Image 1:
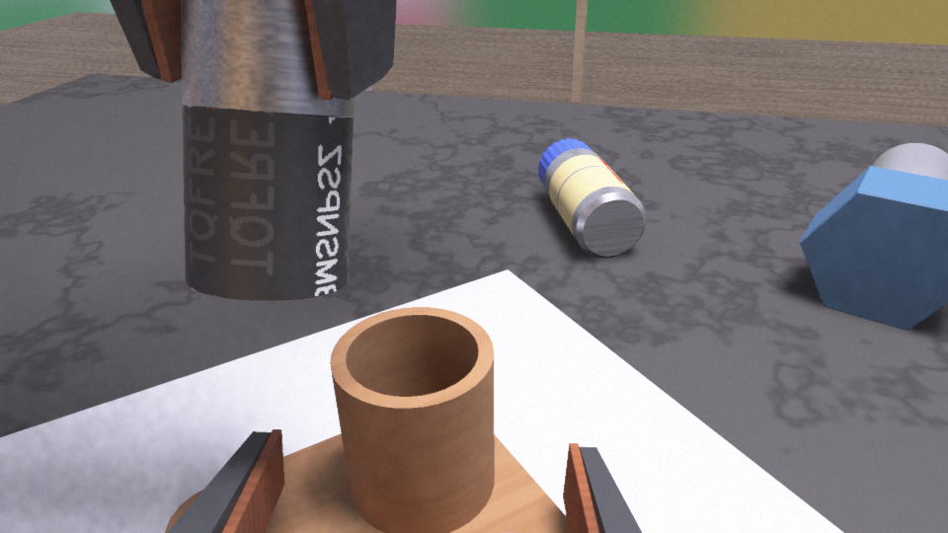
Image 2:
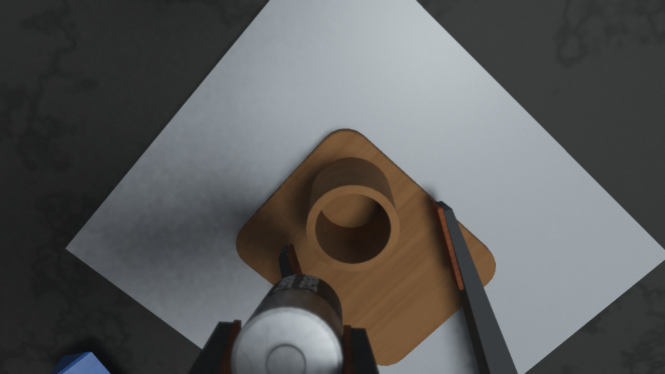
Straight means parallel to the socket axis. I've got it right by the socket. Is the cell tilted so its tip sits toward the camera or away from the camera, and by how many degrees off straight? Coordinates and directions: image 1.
Tip toward the camera, 17°
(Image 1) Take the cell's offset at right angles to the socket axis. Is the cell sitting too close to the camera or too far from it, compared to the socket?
Too close
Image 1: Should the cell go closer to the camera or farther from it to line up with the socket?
Farther
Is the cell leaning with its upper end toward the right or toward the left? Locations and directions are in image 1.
Its upper end is leaning toward the right.
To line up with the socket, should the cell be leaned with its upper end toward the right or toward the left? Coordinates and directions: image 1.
Its upper end should be leaned toward the left.
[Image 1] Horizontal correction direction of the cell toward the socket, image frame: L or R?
R
